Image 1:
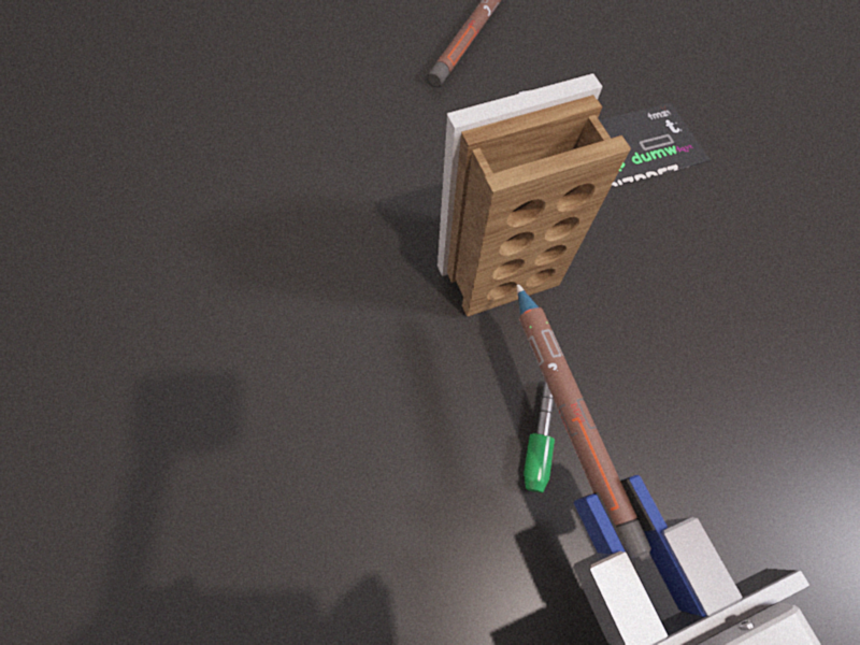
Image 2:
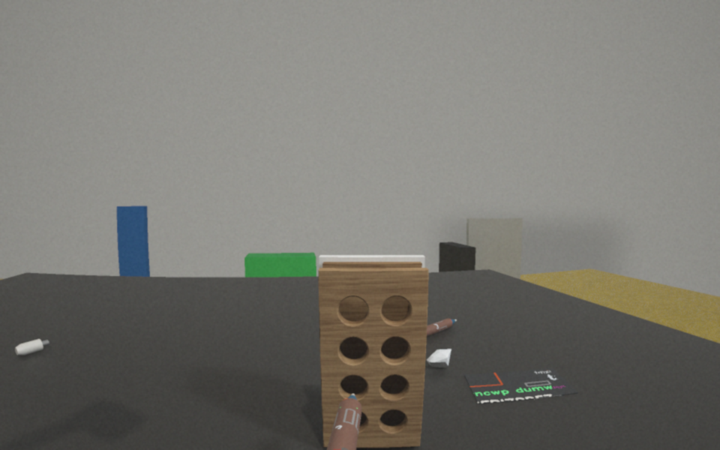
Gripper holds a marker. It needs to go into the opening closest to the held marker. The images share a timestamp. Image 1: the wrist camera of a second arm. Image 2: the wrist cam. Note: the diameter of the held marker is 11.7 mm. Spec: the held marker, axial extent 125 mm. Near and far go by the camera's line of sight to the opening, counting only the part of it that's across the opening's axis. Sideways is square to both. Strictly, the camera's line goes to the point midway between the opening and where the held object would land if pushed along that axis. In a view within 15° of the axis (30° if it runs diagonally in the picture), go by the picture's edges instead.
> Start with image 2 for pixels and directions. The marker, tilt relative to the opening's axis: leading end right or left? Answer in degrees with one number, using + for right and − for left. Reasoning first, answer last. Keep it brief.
Leading end at (353, 394)
50 mm back along its center line: (342, 442)
If it were straight, that would be at (350, 446)
The difference has a component of 8.1 px left
At about 2.38 px/mm, that's 8.1 / 2.38 = 3.4 mm
Its tail end leans asin(3.4 / 50) = 4° that way, so its leading end points right
Final answer: 4

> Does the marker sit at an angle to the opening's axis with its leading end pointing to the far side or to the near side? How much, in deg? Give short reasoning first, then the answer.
Leading end at (353, 394)
50 mm back along its center line: (342, 442)
If it were straight, that would be at (350, 446)
The difference has a component of 3.4 px to the near side
At about 1.84 px/mm, that's 3.4 / 1.84 = 1.8 mm
Its tail end leans asin(1.8 / 50) = 2° that way, so its leading end points to the far side
Final answer: Far side, 2°

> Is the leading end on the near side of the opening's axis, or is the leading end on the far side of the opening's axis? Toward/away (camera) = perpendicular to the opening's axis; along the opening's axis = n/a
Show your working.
Image 2: leading end at (353, 394), opening at (353, 388)
Image 1: leading end at (517, 285), opening at (508, 269)
Let g be the gap along the axis, d the offset away from image 2's camera, and s the offset to the right in image 2
s ≈ -0.1 mm
In image 2 it looks 3.5 mm out along the axis: 0.45 g + 0.89 d = 3.5
In image 1 it looks 8.9 mm out along the axis: 0.92 g + 0.37 d + 0.16 s = 8.9
Solving: g = 10.2 mm, d = -1.2 mm
Final answer: Near side

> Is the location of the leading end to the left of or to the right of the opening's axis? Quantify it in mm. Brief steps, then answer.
Leading end at (353, 394), opening at (353, 388)
Gap along the axis ≈ 10.2 mm
Pushed straight in, it lands at (353, 386)
Its miss has a component of 0.1 px left
Scale that way ≈ 1.78 px/mm
Offset = 0.1 / 1.78 = 0.1 mm
Final answer: Left, 0.1 mm
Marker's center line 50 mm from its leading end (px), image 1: (559, 378)
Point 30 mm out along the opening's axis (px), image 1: (535, 321)
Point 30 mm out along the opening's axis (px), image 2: (352, 414)
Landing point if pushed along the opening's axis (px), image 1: (509, 268)
